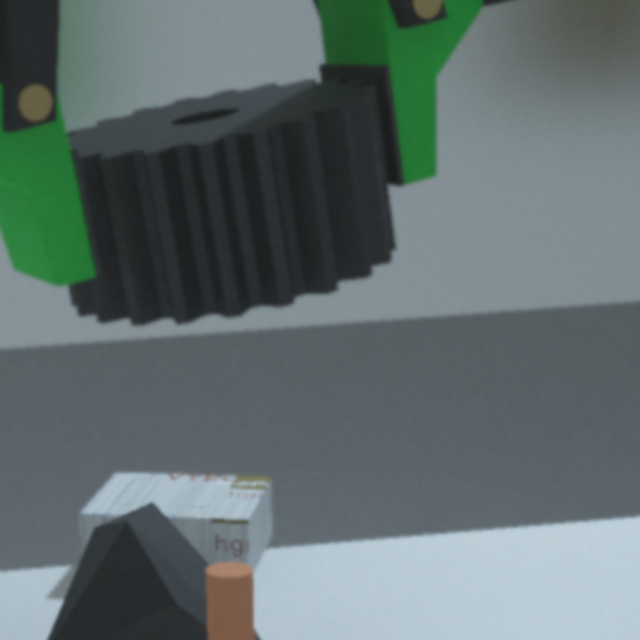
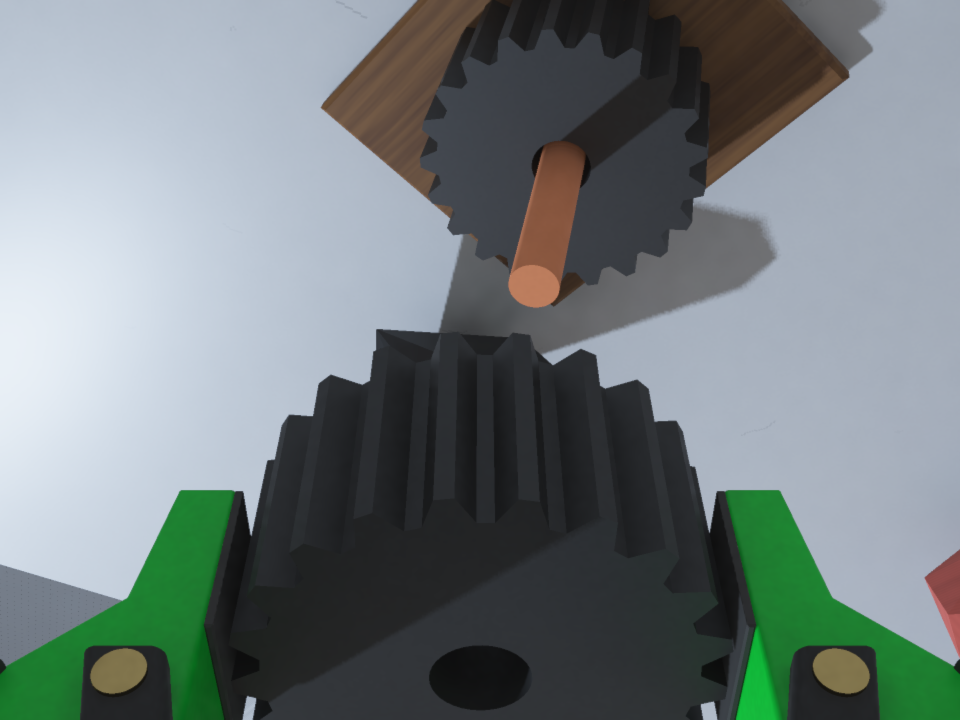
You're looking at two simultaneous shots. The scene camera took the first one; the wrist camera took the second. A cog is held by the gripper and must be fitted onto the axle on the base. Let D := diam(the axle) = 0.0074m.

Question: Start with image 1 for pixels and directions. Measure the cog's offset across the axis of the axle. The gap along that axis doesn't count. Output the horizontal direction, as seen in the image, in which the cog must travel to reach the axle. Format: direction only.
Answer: left

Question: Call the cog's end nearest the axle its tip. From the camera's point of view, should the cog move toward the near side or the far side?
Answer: Toward the far side.

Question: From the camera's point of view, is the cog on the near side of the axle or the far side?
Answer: The near side.

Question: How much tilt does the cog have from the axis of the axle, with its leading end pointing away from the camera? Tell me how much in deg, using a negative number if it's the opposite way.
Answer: 6

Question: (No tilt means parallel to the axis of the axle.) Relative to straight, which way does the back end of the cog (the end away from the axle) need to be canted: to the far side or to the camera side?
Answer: Far side

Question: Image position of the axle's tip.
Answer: (229, 569)

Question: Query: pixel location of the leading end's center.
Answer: (231, 274)

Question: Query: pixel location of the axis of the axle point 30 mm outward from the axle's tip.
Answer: (225, 382)

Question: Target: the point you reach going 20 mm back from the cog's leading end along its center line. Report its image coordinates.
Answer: (208, 140)

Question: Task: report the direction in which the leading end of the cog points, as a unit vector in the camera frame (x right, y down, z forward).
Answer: [0.21, 0.92, 0.32]

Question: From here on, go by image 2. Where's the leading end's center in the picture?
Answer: (480, 504)

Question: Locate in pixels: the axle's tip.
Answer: (533, 286)

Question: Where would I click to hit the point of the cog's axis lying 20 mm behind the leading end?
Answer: (480, 649)

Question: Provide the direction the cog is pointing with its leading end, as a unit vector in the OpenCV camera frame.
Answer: [0.00, -0.61, 0.79]

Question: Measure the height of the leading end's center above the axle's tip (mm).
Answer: 46.8 mm

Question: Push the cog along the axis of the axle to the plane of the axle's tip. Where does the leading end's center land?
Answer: (535, 268)

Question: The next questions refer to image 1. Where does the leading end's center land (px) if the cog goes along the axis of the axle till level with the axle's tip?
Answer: (238, 575)

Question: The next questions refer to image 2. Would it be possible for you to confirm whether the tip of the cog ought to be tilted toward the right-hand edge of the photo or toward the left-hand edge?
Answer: It ought to be tilted toward the right-hand edge.

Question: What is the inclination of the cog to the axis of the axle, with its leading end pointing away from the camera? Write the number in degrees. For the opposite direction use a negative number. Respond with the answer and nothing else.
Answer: 3

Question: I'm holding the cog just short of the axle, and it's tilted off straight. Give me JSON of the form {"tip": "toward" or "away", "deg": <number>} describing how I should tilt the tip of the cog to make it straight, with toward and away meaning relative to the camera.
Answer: {"tip": "toward", "deg": 3}
